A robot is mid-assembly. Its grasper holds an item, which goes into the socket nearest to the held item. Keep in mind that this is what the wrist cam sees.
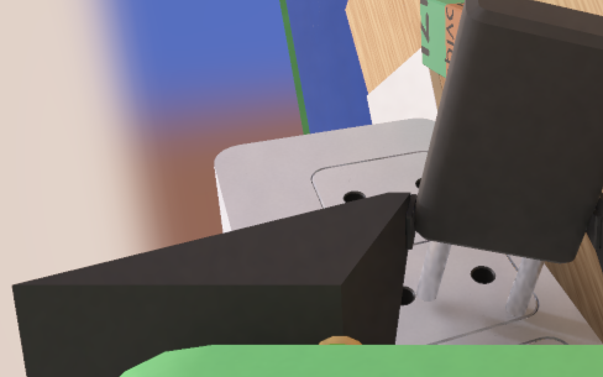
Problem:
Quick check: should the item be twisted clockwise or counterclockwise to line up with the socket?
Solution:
counterclockwise

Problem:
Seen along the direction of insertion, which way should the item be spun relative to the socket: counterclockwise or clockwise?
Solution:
It should be spun counterclockwise.

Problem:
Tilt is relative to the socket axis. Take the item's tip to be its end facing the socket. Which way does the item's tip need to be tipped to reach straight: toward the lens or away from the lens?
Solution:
Away from the lens, by 5.3°.

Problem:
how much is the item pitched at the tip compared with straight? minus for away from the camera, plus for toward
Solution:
+5.3°

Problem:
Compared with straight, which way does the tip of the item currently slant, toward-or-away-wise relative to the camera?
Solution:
Toward the camera

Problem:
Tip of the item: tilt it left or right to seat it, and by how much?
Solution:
Right by 7.4°

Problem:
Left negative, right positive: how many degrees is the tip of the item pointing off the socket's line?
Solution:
-7.4°

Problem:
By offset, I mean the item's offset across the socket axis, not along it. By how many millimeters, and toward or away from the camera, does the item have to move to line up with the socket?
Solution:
5.9 mm away from the camera.

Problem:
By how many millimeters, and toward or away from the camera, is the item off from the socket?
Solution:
5.9 mm toward the camera.

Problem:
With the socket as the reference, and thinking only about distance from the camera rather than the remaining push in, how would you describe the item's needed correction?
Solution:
Further from the camera

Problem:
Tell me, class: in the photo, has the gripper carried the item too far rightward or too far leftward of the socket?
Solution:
It has carried it too far rightward.
